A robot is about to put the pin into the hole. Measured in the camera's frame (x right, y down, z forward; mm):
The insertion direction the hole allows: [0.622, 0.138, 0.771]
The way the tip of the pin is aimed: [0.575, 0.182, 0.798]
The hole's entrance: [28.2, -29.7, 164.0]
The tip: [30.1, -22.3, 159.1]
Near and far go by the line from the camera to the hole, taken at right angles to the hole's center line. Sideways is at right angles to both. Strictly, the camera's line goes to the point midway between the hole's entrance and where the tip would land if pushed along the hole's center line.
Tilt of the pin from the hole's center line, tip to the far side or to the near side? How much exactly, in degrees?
far side, 1°
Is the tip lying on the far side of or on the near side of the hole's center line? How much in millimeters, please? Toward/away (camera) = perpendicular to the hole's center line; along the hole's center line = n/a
near side, 7.8 mm
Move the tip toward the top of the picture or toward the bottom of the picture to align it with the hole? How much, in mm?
up, 4.4 mm
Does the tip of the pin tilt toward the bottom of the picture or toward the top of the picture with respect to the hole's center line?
down
